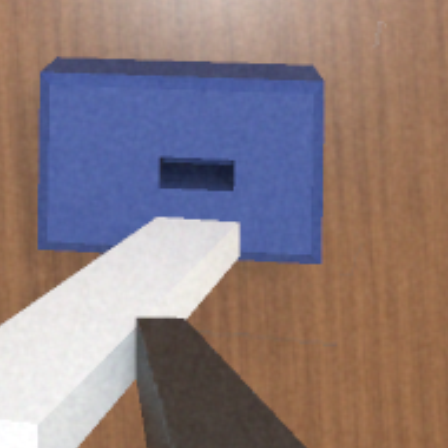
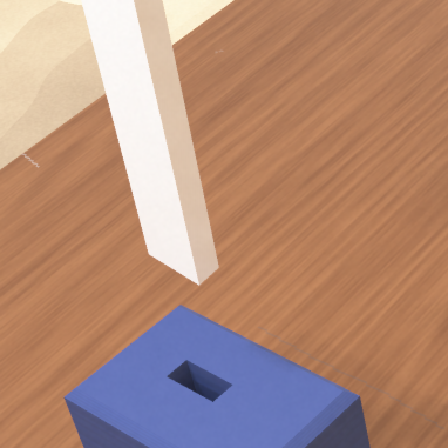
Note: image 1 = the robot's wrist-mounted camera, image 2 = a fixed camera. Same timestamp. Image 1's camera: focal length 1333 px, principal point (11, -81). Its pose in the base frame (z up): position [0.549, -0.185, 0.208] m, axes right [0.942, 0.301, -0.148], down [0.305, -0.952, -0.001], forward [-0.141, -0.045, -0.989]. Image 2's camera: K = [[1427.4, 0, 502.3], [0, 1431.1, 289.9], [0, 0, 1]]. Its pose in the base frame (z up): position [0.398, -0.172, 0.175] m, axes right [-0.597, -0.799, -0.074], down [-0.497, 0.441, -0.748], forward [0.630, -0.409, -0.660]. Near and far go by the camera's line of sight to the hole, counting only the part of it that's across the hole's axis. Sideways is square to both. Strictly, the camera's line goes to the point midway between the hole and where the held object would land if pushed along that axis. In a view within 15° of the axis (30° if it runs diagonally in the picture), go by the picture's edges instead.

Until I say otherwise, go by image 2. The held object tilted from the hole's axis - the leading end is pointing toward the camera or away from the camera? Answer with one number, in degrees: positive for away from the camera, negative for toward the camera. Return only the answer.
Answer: 10
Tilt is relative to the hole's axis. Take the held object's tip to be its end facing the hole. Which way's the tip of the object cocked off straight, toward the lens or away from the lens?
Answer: Away
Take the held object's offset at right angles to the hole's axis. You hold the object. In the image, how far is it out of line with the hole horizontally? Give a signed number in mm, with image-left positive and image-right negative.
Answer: -3 mm
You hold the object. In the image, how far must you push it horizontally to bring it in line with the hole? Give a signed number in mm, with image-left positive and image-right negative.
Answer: +3 mm
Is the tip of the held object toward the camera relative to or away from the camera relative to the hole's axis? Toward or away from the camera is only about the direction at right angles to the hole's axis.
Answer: away
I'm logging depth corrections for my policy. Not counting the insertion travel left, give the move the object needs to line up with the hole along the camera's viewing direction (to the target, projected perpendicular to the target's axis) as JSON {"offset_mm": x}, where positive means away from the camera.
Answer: {"offset_mm": -2}
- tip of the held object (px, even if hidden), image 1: (198, 236)
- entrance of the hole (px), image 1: (196, 174)
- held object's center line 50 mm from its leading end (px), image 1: (100, 323)
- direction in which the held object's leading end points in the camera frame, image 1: [0.30, 0.07, 0.95]
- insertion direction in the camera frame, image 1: [0.15, 0.00, 0.99]
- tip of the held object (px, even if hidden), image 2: (184, 263)
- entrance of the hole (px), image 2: (199, 380)
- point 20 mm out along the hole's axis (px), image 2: (169, 282)
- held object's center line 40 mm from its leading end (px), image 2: (134, 53)
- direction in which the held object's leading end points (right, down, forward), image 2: [-0.01, 0.64, 0.77]
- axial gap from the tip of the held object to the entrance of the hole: 21 mm
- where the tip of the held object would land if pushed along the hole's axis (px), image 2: (213, 365)
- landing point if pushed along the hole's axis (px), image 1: (200, 200)
